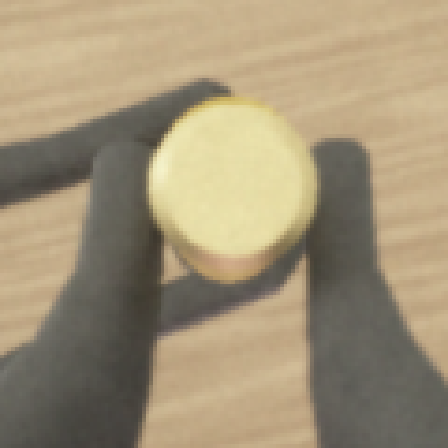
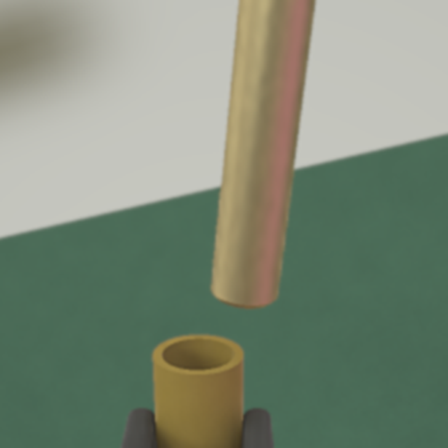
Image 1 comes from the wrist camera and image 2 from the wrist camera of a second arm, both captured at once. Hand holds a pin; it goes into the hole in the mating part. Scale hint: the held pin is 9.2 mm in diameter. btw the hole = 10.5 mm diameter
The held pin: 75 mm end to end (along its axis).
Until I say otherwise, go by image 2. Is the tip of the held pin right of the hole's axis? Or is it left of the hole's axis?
Right

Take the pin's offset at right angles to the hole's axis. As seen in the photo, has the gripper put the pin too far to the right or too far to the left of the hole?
It has put it too far to the right.

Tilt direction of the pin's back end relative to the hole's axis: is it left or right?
Right

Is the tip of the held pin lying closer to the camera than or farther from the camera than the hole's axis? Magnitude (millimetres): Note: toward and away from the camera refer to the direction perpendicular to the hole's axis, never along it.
3 mm closer

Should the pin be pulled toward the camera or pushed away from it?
pushed
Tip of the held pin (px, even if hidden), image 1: [228, 228]
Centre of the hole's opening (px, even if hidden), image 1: [231, 166]
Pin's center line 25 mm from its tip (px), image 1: [229, 218]
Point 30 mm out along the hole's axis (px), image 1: [222, 110]
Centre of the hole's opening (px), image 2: [198, 354]
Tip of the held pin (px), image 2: [244, 297]
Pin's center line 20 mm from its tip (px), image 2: [260, 152]
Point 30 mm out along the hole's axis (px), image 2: [194, 145]
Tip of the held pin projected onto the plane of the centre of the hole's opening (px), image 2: [243, 362]
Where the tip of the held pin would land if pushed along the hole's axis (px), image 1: [231, 242]

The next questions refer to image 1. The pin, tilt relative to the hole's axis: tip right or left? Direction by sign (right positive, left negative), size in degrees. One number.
-2
